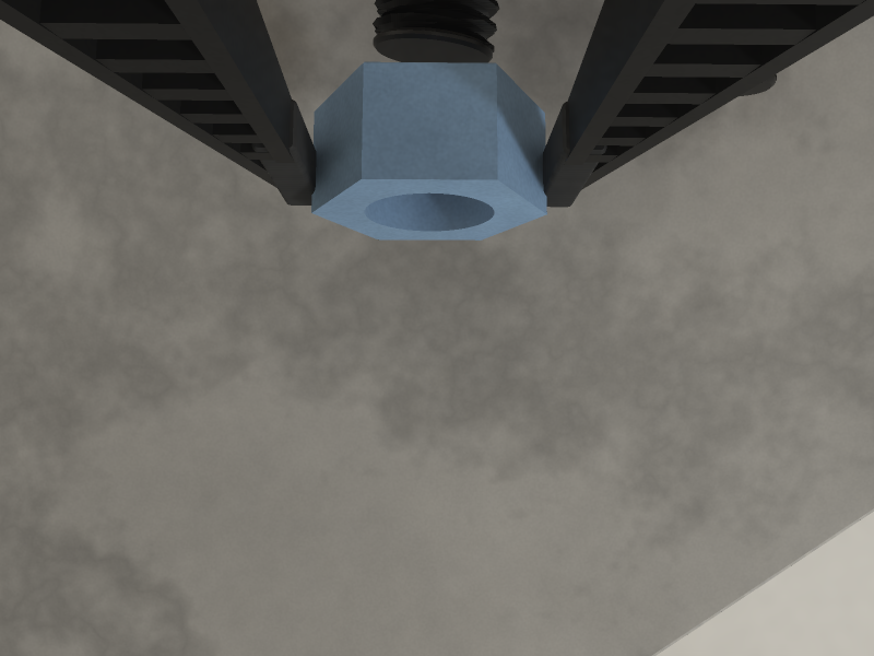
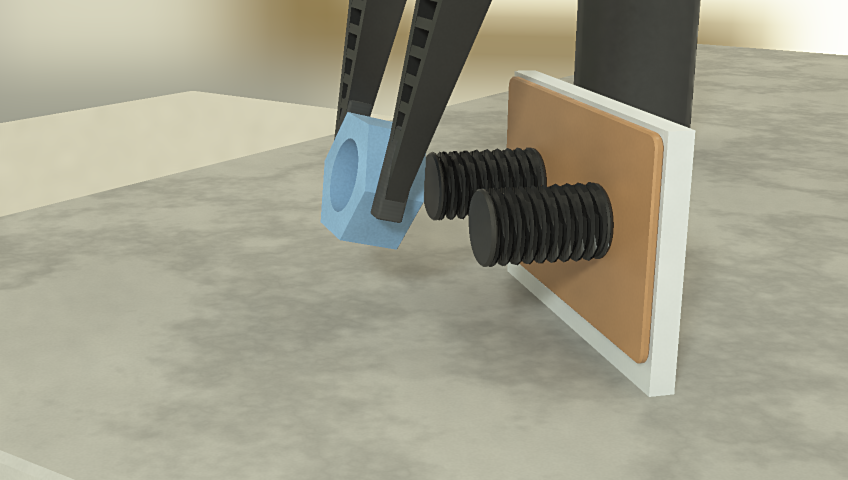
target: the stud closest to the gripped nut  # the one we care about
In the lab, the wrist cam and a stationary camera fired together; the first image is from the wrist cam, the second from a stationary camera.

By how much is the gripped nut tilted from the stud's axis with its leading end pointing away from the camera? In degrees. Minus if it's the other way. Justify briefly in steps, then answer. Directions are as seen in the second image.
If it were straight, the gripped nut would be seen about 76° from end-on
It's seen about 67° from end-on
Its tail end leans 76 - 67 = 9° toward the camera, so its leading end points away from the camera
Final answer: 9

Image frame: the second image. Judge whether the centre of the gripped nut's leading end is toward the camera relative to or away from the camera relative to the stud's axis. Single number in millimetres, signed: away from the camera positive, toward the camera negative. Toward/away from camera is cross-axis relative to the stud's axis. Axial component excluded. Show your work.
The second image: leading end at (400, 185), stud at (430, 186)
The first image: leading end at (429, 110), stud at (432, 54)
Let g be the gap along the axis, d the offset away from the second image's camera, and s the offset downward in the second image
s ≈ -0.7 mm
In the second image it looks 10.0 mm out along the axis: 0.96 g + 0.27 d = 10.0
In the first image it looks 0.6 mm across the axis (right is positive): -0.96 d + 0.27 s = 0.6
Solving: g = 10.6 mm, d = -0.8 mm
Final answer: -0.8
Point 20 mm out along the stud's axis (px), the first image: (421, 160)
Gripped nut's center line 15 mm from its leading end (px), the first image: (429, 186)
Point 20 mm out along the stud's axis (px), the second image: (372, 189)
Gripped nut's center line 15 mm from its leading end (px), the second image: (359, 177)
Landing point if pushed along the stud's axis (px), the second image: (430, 184)
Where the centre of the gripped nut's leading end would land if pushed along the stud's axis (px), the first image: (435, 54)
